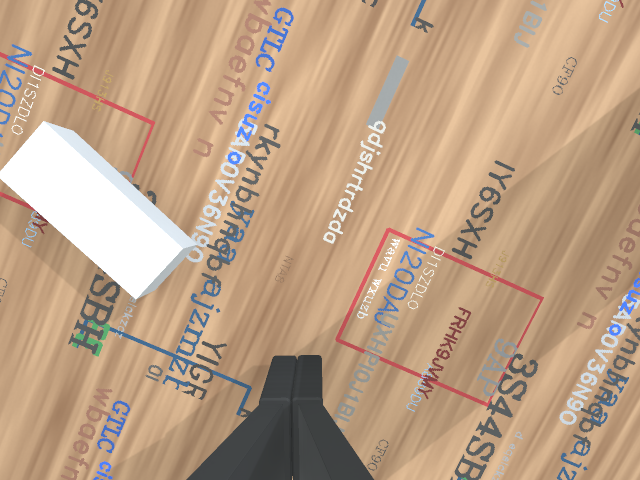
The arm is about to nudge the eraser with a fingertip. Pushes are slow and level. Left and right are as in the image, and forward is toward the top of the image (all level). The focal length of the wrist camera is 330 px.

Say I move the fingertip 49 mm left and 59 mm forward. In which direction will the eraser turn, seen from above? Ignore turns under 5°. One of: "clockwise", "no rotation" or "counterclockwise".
counterclockwise

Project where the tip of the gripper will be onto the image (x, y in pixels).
(156, 229)
